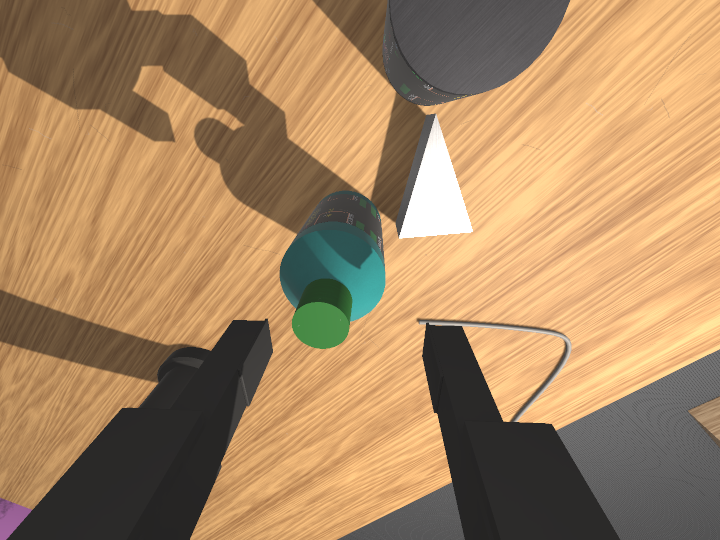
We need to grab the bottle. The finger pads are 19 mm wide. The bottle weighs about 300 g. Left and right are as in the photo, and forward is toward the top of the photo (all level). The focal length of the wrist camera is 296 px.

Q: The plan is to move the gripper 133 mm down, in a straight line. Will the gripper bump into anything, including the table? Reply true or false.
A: true

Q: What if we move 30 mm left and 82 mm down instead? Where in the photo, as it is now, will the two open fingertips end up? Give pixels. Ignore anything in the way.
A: (264, 259) and (362, 261)

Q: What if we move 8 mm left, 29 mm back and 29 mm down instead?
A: (278, 343) and (397, 346)

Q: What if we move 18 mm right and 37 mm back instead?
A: (315, 394) and (452, 398)

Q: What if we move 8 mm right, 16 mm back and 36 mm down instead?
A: (307, 317) and (425, 321)

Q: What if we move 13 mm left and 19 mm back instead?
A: (249, 366) and (392, 370)

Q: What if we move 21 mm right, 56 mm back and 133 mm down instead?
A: (344, 292) and (418, 293)

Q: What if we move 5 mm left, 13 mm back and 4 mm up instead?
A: (262, 362) and (412, 367)
